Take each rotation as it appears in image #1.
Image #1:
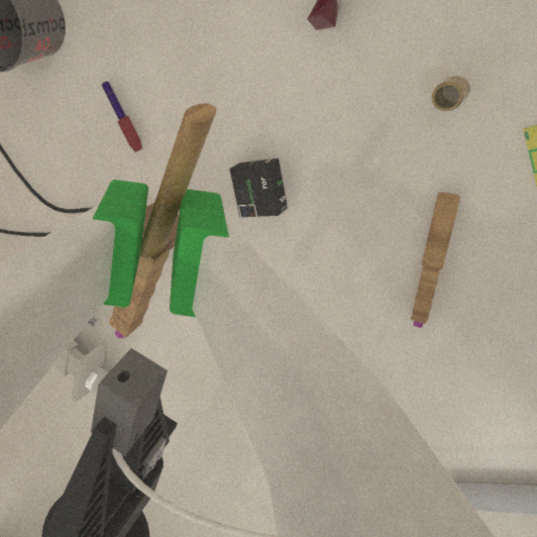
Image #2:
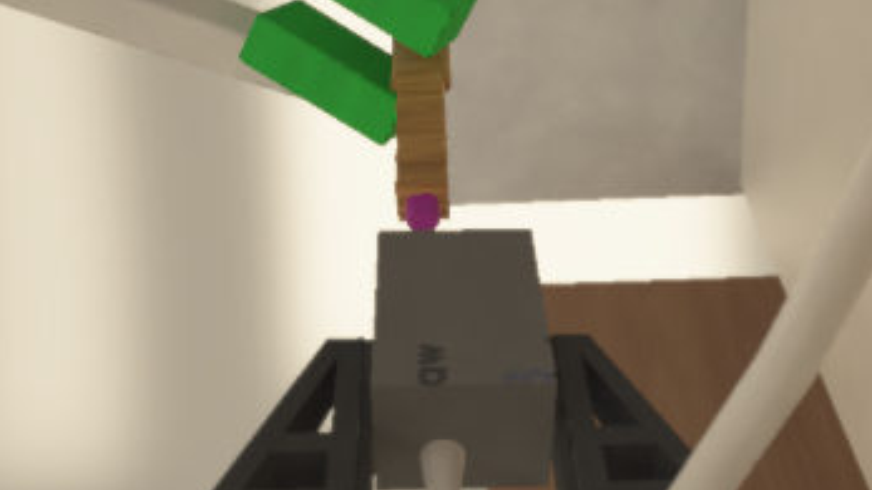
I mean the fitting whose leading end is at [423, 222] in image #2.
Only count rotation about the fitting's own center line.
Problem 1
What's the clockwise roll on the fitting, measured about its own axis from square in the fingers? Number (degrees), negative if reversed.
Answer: +31
